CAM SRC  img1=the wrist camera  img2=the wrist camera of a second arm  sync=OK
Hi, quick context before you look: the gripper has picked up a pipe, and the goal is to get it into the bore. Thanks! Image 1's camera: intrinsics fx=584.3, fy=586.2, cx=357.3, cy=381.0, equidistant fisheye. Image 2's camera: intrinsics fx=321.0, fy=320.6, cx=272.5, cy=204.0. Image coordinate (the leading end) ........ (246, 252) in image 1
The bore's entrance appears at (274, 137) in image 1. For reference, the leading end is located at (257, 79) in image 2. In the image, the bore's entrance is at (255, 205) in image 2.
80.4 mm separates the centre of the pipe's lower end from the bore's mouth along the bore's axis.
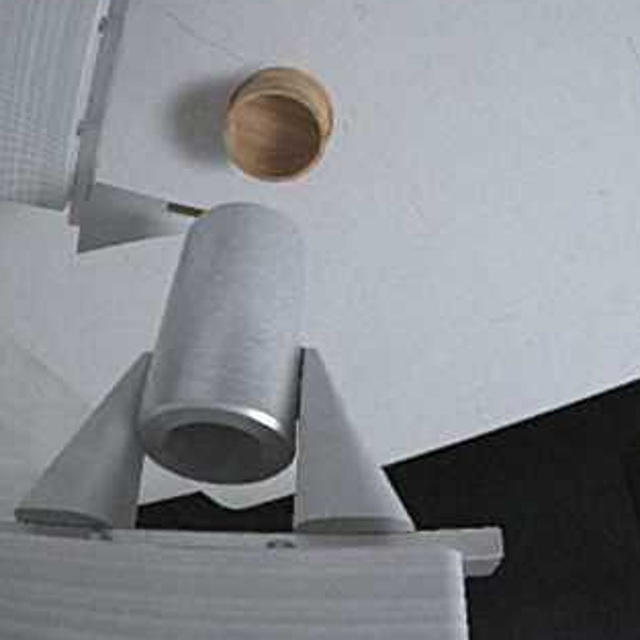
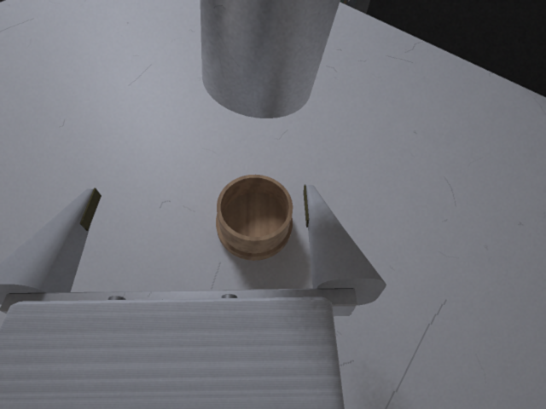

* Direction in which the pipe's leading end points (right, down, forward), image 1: [-0.01, -0.80, 0.60]
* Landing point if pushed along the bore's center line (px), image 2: (254, 204)
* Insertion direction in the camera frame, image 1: [-0.01, -0.73, 0.68]
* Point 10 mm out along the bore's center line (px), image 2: (255, 195)

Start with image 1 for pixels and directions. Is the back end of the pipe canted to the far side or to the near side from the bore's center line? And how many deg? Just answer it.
6° to the far side

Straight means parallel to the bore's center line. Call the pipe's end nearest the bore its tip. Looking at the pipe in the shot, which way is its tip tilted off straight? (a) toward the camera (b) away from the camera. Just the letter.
a
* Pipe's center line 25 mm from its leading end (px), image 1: (234, 318)
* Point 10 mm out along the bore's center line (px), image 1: (271, 147)
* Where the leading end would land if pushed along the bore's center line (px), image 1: (276, 136)
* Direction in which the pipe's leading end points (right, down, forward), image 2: [-0.16, 0.53, 0.83]
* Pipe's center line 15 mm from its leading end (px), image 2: (264, 34)

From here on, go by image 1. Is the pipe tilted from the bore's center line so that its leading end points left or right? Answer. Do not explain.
Left

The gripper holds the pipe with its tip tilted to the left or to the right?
The tip is tilted to the left.
